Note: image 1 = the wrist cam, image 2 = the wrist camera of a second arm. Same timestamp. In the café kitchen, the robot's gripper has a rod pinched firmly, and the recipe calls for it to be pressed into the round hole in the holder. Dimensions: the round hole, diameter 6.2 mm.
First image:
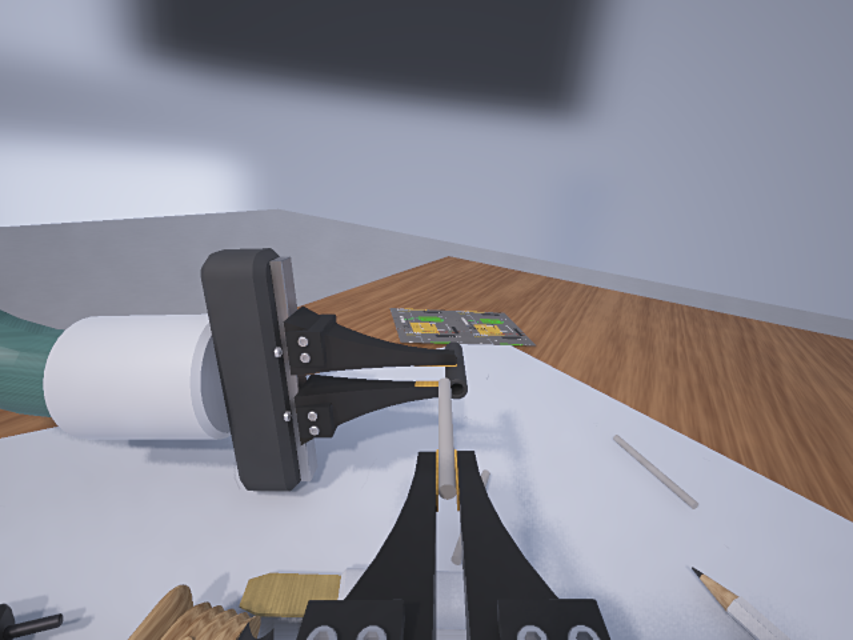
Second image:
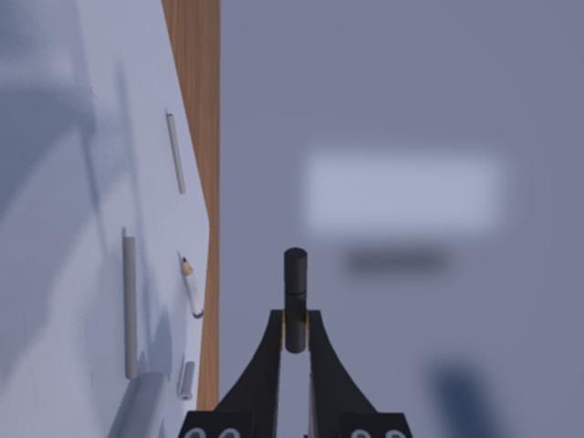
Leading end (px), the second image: (314, 375)
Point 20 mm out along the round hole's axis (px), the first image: (458, 411)
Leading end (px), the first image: (444, 383)

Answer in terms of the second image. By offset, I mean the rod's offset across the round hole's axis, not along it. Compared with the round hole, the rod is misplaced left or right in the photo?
Right

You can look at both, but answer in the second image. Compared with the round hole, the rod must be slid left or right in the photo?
Left
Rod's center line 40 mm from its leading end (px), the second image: (312, 434)
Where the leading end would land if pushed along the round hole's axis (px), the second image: (315, 355)

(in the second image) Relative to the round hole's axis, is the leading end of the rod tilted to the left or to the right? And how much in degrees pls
0°
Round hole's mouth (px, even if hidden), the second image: (295, 346)
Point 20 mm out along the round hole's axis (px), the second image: (295, 378)

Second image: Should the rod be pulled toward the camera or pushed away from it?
pushed

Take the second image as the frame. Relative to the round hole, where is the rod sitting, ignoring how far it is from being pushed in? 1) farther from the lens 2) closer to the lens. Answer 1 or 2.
2
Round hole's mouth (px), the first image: (456, 389)
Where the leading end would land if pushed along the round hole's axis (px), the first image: (444, 371)
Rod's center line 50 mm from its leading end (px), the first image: (446, 451)
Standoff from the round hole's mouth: 12.0 mm
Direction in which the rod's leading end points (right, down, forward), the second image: [0.00, -0.94, -0.33]
